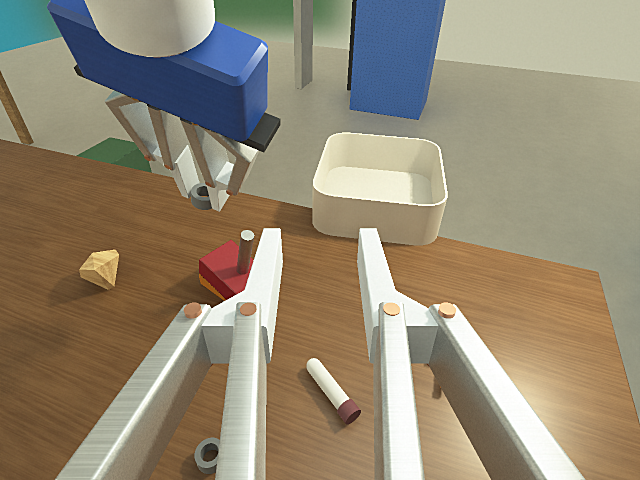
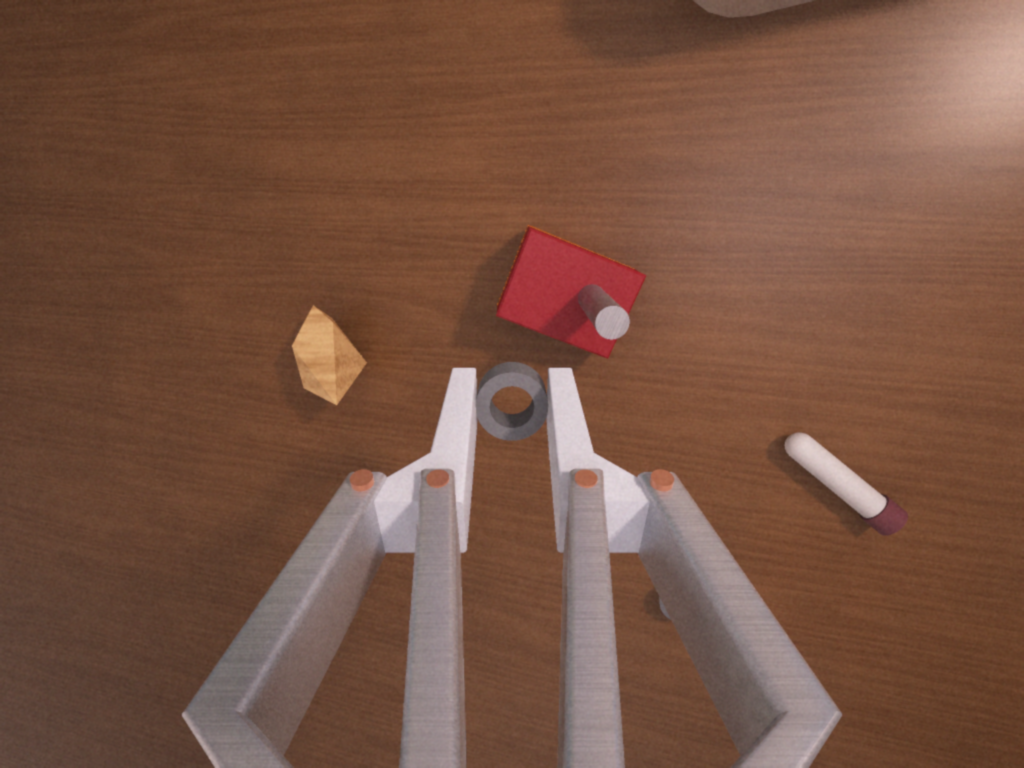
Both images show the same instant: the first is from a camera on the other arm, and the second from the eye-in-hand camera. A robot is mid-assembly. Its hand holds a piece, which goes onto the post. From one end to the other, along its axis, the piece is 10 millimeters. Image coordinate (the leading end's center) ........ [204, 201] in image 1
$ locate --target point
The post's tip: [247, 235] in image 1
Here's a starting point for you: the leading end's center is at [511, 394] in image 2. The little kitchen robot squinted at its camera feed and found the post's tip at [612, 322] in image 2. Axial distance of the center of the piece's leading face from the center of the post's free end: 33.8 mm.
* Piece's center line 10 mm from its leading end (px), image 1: [204, 191]
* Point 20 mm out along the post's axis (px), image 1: [249, 219]
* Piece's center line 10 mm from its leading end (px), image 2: [511, 407]
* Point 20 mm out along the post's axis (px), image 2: [624, 336]
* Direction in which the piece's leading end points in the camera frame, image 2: [0.00, -0.32, 0.95]
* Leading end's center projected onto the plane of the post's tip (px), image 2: [511, 361]
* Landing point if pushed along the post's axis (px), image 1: [203, 230]
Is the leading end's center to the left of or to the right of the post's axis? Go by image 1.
Left
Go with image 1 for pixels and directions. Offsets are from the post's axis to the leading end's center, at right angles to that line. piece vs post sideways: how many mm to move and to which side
36.1 mm, right
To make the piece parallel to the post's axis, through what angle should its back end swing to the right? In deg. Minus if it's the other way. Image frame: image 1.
0
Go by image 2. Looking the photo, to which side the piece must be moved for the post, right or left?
Right
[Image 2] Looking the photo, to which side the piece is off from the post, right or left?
Left
